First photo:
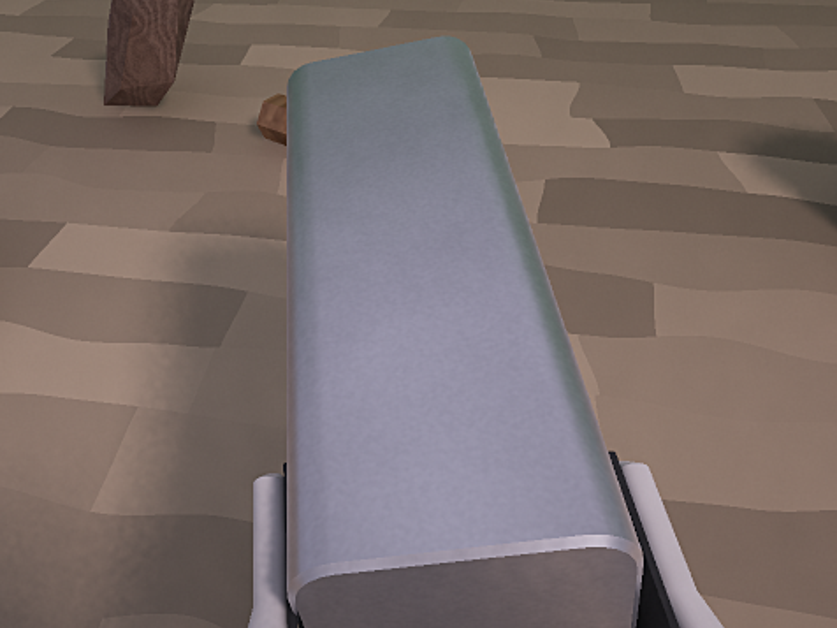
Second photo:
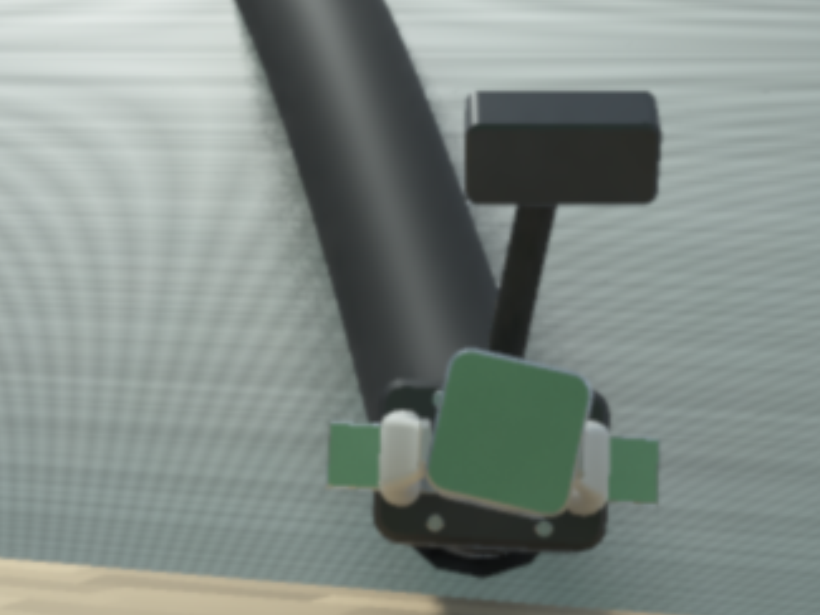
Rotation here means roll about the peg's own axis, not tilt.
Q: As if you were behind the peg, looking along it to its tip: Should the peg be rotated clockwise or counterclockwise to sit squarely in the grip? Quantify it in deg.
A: 10 degrees clockwise
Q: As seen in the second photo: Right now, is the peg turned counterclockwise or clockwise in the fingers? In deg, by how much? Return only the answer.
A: 10 degrees clockwise
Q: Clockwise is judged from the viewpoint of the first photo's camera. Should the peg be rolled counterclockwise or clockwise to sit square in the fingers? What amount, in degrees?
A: 10 degrees clockwise
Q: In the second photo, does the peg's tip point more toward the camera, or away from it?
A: toward
